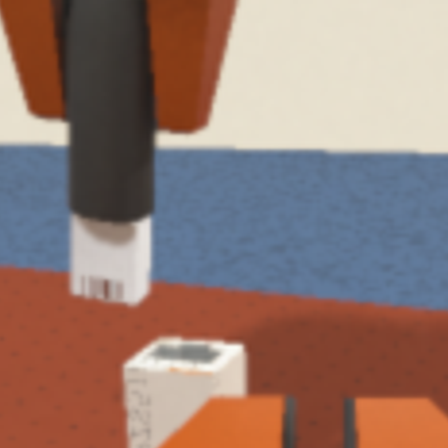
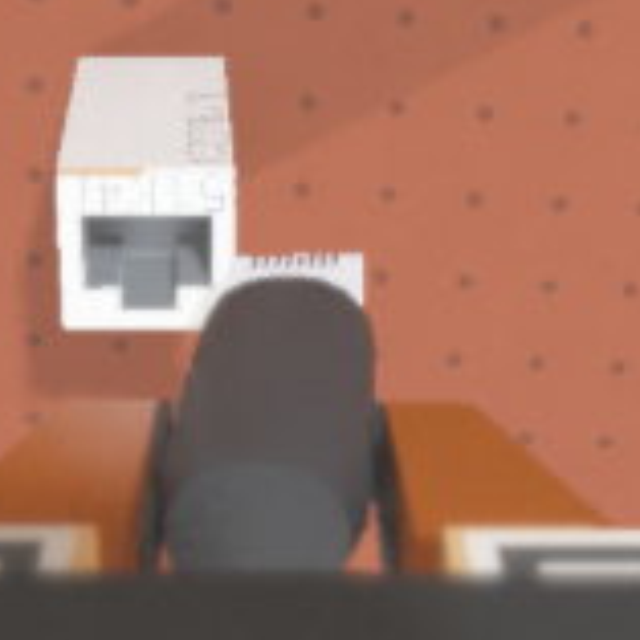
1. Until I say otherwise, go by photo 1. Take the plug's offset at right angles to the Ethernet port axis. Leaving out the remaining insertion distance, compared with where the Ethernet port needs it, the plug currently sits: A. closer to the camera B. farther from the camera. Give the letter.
B

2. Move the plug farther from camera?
No

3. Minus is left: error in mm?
-12.1 mm

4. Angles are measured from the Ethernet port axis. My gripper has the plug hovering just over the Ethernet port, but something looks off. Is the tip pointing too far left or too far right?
Too far left.

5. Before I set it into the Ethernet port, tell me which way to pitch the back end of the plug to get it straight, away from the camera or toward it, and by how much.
Away from the camera by 6°

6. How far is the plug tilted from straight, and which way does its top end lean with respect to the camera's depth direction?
6 degrees, top end toward the camera

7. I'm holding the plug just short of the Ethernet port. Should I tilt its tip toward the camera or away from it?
Toward the camera.
